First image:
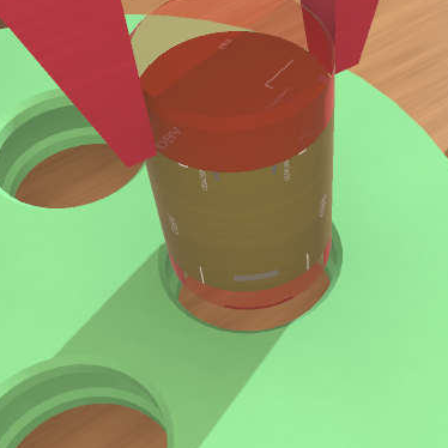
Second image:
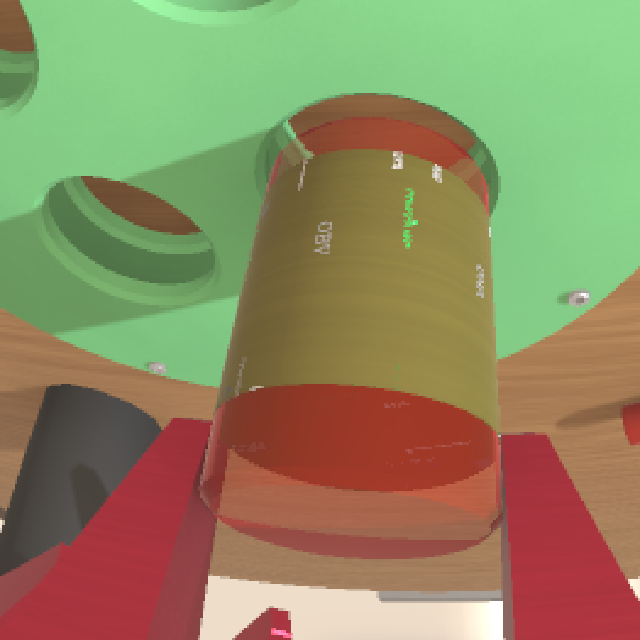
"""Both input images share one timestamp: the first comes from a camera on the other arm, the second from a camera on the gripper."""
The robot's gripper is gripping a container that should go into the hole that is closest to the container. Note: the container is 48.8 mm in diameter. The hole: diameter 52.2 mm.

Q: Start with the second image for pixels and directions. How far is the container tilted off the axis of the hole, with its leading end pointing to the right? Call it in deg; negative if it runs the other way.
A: 0.0

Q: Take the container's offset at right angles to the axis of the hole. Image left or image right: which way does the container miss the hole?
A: Image right

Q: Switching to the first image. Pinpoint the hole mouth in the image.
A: (250, 254)

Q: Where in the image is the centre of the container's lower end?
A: (250, 245)

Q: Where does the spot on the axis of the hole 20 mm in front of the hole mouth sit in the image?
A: (246, 212)

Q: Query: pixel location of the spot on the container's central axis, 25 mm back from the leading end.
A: (244, 191)

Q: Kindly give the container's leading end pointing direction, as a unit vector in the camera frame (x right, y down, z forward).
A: [-0.03, 0.57, 0.82]

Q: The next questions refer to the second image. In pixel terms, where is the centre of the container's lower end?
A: (378, 193)

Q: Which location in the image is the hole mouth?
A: (375, 188)

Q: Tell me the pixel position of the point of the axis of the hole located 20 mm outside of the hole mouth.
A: (368, 258)

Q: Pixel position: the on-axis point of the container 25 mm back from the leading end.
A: (369, 284)

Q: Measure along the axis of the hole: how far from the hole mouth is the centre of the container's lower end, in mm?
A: 2.5 mm

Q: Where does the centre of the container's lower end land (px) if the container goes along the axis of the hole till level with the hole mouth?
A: (379, 185)

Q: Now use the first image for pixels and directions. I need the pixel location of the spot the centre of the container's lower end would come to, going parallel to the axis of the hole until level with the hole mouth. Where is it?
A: (251, 250)
